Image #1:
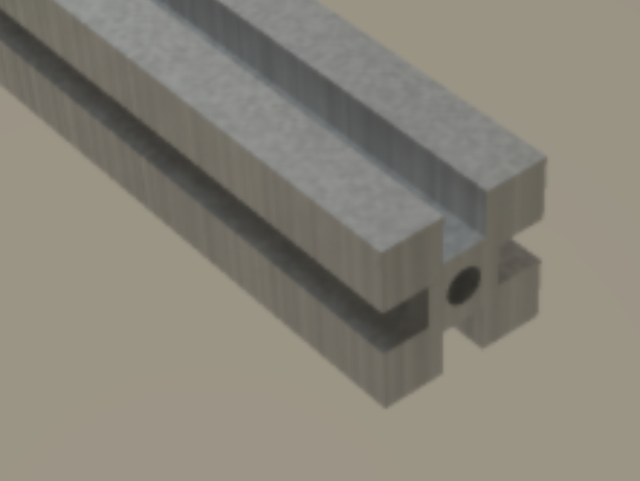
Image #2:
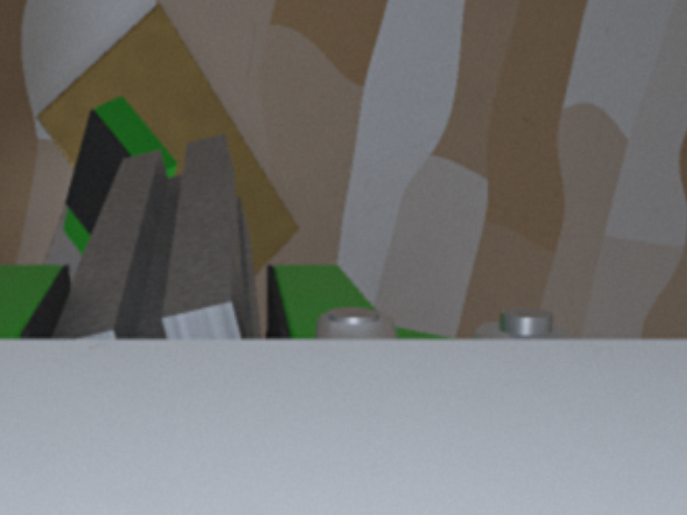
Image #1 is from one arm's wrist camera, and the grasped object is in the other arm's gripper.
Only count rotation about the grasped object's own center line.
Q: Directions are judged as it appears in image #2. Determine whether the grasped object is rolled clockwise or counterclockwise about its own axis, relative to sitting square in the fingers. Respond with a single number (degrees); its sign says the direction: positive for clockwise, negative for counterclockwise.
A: -14.1

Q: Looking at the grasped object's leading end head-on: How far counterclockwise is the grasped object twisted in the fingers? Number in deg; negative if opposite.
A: -14.1

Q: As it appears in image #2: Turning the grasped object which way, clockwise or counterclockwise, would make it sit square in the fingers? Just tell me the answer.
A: Clockwise

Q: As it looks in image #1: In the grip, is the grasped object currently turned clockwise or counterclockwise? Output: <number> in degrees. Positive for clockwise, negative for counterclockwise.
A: 14.1
